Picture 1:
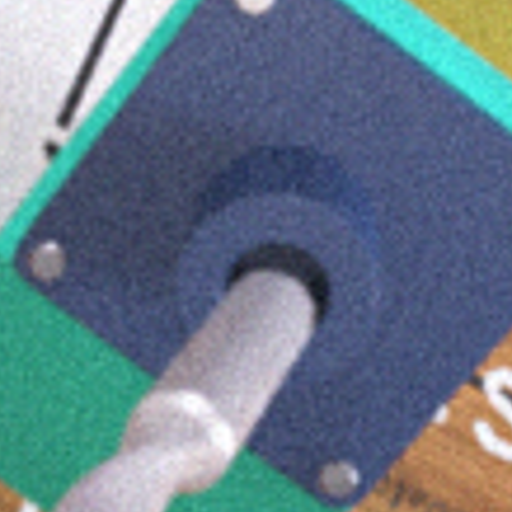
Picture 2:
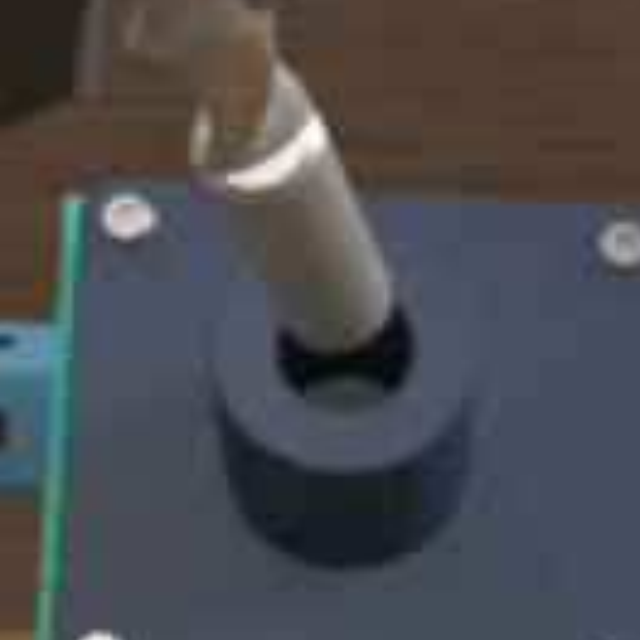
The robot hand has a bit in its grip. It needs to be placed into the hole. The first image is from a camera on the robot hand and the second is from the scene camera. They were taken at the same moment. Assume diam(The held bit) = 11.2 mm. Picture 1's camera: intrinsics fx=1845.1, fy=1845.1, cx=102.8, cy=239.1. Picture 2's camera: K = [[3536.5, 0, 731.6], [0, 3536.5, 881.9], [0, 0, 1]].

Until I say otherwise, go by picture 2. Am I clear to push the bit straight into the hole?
No. Swing the bit's back end 8° right and 5° away from the camera, pivoting on its leading end. Then slide it straight in.
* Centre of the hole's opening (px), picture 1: x=275, y=294
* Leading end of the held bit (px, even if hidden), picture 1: x=271, y=311
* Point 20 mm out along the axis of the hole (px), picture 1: x=268, y=342
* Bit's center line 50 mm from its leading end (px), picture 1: x=167, y=456
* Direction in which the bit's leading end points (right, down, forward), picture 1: [0.30, -0.26, 0.92]
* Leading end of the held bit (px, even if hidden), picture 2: x=336, y=300
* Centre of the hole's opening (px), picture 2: x=343, y=346
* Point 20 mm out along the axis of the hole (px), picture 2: x=340, y=267
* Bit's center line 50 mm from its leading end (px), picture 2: x=248, y=123
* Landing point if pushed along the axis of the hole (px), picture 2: x=337, y=339
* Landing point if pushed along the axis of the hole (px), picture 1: x=275, y=287
